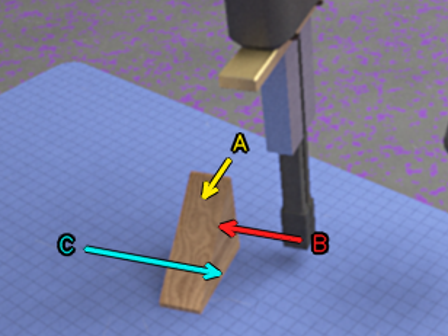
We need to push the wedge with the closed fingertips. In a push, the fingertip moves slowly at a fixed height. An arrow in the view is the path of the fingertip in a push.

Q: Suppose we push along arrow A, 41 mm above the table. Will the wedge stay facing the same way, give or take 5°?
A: Yes

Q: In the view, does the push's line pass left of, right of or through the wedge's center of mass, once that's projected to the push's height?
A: Through it

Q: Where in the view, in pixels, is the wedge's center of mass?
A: [203, 242]

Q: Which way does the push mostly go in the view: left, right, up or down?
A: down
